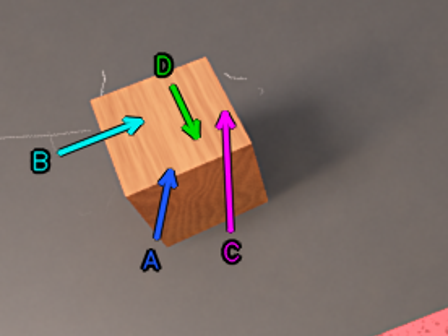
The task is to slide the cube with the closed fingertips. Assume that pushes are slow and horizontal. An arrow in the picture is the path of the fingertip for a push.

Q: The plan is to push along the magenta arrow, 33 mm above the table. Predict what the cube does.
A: It slides, and turns counterclockwise by about 35° (seen from above).
